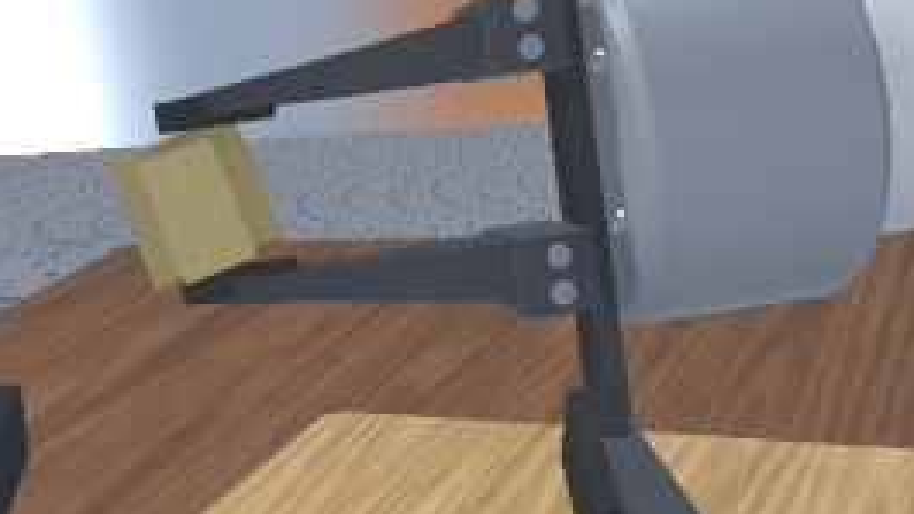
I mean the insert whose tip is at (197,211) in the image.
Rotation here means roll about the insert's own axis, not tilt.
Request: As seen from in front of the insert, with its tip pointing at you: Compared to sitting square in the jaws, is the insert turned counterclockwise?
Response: Yes

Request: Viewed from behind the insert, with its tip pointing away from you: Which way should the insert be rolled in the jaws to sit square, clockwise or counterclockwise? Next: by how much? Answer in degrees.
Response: 14° counterclockwise

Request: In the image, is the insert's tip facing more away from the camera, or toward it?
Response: Toward

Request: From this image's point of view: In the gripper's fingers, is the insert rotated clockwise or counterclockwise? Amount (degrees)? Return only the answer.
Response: 14° counterclockwise

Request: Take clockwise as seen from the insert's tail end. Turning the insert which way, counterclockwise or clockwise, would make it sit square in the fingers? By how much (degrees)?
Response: 14° counterclockwise
